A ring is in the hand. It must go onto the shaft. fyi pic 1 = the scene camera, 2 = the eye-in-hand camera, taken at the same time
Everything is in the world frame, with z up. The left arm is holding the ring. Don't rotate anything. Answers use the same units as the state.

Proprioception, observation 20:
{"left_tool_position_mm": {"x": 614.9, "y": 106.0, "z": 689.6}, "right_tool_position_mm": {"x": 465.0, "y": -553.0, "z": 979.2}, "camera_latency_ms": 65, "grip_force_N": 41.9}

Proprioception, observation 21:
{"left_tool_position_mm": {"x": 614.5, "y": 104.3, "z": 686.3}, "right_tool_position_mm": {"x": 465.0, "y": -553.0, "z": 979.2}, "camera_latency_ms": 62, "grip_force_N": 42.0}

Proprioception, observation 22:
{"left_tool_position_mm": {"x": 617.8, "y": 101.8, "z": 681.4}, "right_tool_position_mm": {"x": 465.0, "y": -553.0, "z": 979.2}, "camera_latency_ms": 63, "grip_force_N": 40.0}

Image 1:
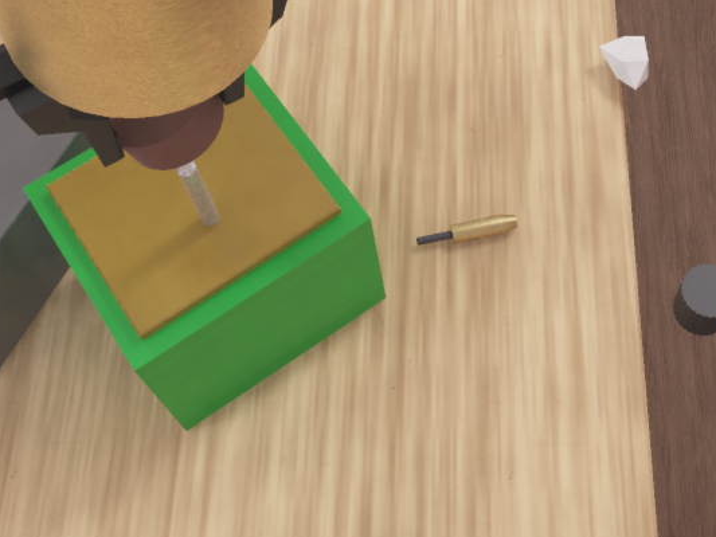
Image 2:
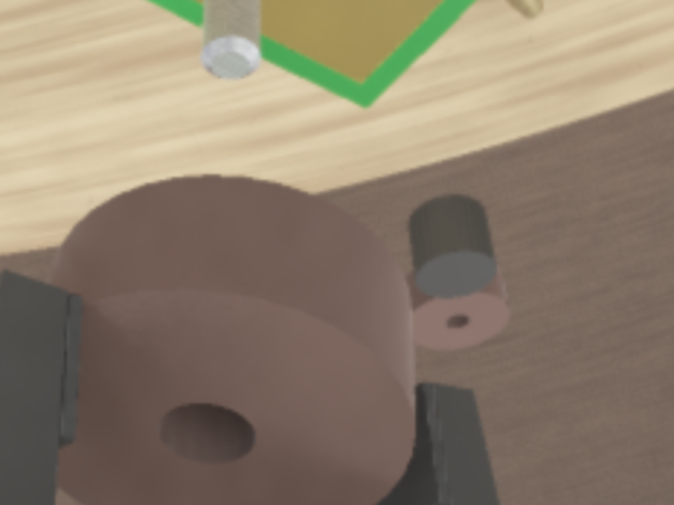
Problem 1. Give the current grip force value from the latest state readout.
40.0 N
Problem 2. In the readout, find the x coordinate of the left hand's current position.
617.8
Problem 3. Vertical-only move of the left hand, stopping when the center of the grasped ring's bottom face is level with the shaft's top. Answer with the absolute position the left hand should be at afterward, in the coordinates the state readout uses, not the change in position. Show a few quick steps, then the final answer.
Now at {"x": 617.8, "y": 101.8, "z": 681.4}
Move by {"x": 0.0, "y": 0.0, "z": -34.6}
x: 617.8 + 0.0 = 617.8
y: 101.8 + 0.0 = 101.8
z: 681.4 - 34.6 = 646.8
Answer: {"x": 617.8, "y": 101.8, "z": 646.8}
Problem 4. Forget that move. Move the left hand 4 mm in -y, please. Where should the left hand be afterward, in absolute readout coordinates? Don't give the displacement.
{"x": 617.8, "y": 97.8, "z": 681.4}
